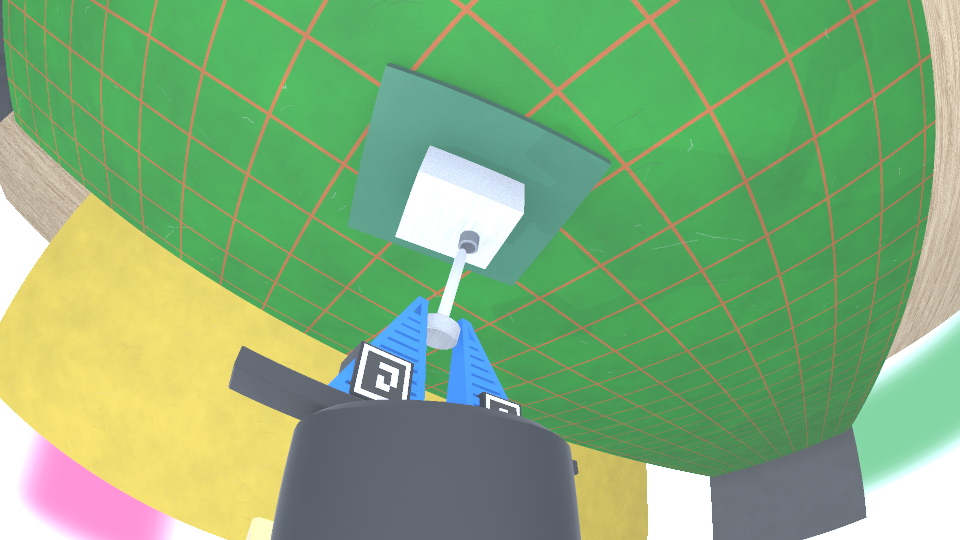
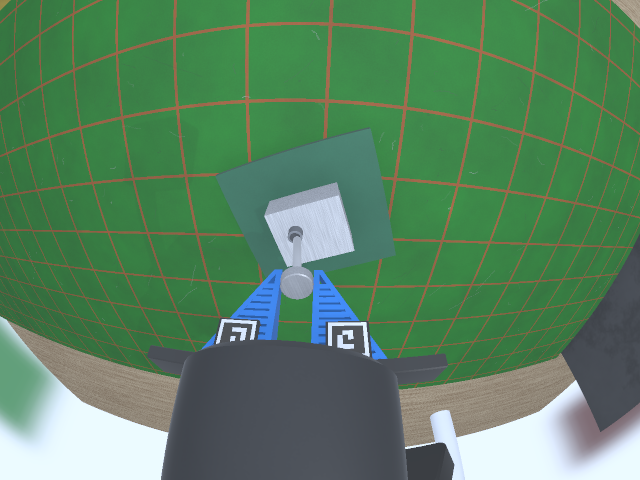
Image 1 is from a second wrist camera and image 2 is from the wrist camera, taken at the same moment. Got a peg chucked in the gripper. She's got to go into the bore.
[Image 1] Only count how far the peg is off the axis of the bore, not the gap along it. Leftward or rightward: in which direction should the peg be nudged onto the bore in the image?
Rightward
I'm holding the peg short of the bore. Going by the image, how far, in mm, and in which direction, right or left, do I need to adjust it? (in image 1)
1.9 mm, right
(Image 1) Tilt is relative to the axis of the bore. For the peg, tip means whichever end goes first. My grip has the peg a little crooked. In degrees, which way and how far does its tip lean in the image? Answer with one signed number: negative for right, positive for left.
-5°
